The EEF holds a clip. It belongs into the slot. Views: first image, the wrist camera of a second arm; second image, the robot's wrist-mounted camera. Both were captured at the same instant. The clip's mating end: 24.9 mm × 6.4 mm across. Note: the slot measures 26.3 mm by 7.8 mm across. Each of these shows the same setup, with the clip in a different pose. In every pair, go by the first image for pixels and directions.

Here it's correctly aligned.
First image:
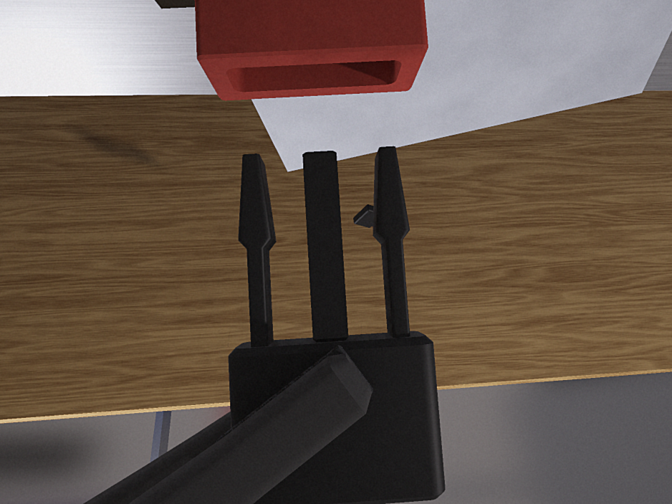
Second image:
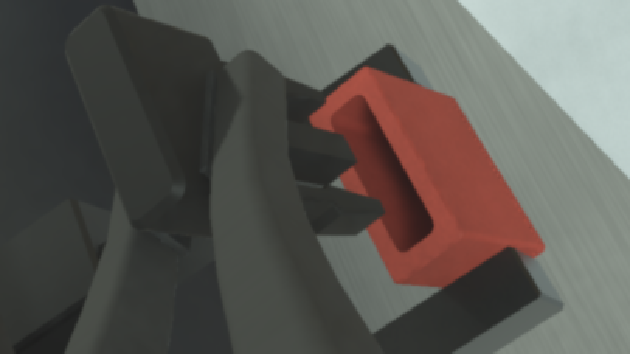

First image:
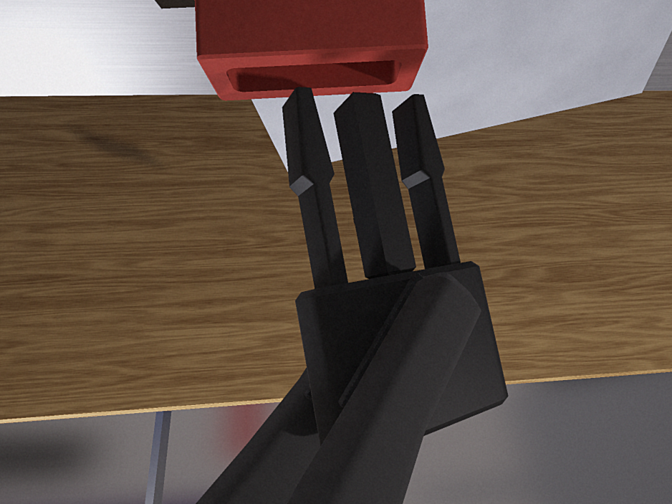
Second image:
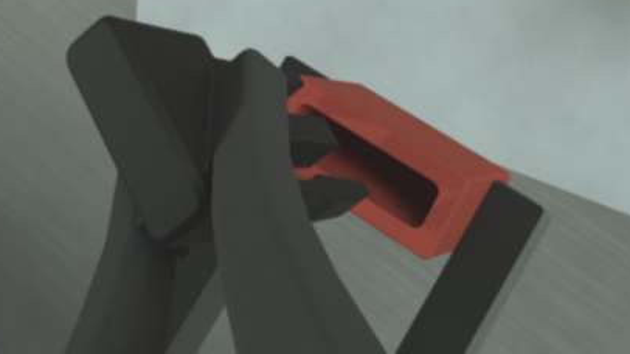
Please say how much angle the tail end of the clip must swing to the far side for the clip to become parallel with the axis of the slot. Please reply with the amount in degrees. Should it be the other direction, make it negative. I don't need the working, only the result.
0.9
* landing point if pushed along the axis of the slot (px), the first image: (353, 75)

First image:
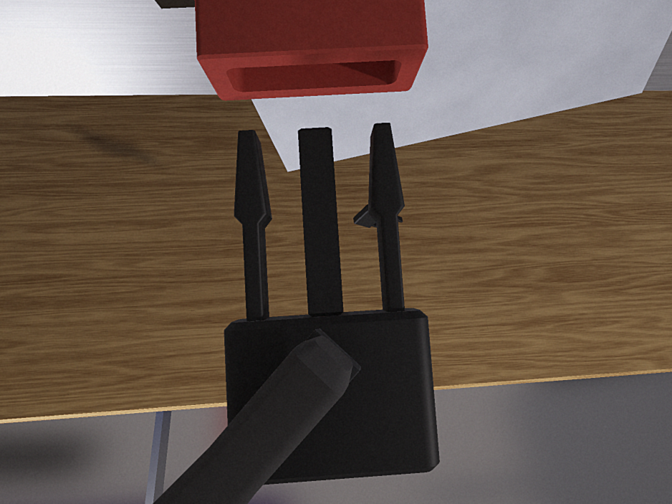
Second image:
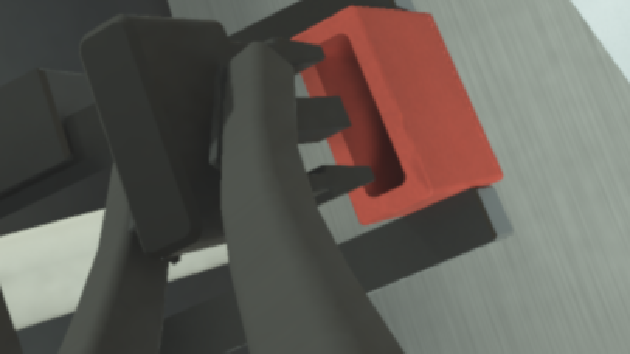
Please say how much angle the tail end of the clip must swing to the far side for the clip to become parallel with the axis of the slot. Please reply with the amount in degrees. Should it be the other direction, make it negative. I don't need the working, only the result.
-0.1
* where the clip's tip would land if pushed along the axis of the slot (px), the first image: (311, 77)
